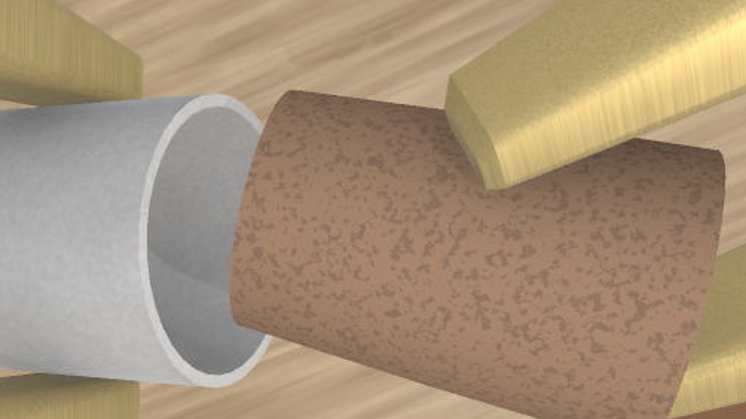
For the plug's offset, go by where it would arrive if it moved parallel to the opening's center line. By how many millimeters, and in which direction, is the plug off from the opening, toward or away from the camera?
1.5 mm away from the camera

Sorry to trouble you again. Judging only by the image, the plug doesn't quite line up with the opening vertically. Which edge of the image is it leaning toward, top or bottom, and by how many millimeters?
Top, 3.6 mm

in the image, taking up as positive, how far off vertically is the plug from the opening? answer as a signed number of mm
+3.6 mm

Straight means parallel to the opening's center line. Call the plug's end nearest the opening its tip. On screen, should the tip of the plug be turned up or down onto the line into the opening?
down

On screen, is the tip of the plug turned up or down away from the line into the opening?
up

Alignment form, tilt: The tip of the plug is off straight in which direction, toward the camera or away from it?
The tip is off straight by 16° toward the camera.

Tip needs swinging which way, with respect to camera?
Away from the camera.
